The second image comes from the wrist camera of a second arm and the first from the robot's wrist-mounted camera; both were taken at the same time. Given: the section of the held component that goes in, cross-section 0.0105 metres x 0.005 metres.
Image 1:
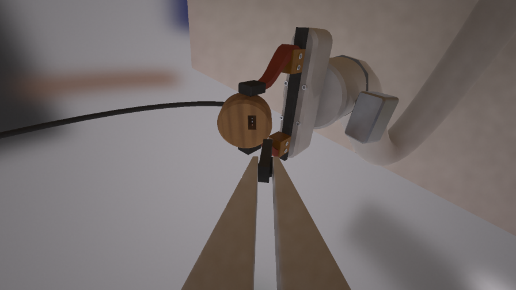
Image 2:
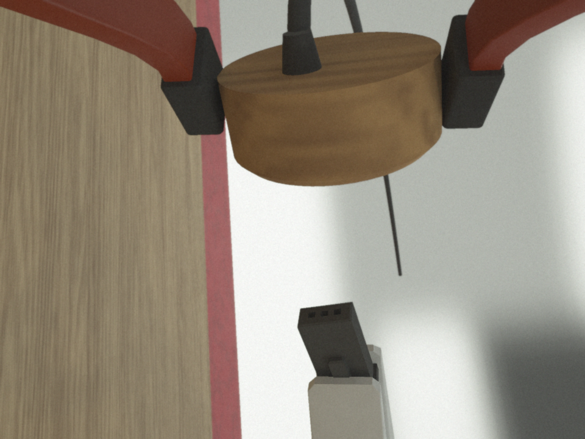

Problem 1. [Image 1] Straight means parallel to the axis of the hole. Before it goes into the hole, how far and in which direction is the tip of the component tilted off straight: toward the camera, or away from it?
8.1° toward the camera
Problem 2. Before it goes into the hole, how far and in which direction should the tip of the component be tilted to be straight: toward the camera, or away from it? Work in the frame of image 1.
8.1° away from the camera
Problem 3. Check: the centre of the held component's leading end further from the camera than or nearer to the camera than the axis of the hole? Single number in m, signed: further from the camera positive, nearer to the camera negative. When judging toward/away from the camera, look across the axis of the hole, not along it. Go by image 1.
-0.001
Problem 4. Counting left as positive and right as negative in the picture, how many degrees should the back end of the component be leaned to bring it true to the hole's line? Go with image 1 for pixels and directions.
-6.2°
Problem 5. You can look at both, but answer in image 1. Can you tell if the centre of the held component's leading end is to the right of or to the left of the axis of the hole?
right
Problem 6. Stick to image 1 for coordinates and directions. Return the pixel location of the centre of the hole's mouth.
[252, 122]
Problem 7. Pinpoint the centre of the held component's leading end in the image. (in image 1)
[267, 145]
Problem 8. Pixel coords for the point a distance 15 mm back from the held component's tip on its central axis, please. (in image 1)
[264, 165]
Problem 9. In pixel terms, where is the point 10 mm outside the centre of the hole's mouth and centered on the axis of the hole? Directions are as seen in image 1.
[251, 130]
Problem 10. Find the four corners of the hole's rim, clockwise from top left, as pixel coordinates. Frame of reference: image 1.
[247, 115], [256, 115], [256, 129], [248, 129]
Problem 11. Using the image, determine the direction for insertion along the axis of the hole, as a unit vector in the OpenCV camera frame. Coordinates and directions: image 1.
[0.05, -0.57, 0.82]
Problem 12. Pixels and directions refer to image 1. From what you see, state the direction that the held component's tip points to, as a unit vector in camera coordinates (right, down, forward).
[0.16, -0.67, 0.72]
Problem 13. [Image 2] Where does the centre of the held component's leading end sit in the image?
[324, 313]
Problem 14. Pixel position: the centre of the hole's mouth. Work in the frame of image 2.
[313, 158]
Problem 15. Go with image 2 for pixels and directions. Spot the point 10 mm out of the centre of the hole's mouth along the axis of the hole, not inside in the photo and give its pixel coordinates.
[320, 206]
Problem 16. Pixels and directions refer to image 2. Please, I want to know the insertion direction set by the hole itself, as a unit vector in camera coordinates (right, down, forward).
[-0.14, -0.86, -0.49]
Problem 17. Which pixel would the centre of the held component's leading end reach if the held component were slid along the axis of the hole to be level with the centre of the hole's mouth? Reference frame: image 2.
[305, 183]
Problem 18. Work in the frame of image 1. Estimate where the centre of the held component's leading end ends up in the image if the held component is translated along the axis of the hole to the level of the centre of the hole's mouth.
[267, 122]
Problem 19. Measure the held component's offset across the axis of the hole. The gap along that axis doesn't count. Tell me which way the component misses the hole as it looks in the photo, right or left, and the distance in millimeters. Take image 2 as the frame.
Left, 2 millimeters
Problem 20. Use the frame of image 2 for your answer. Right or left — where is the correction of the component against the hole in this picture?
Right
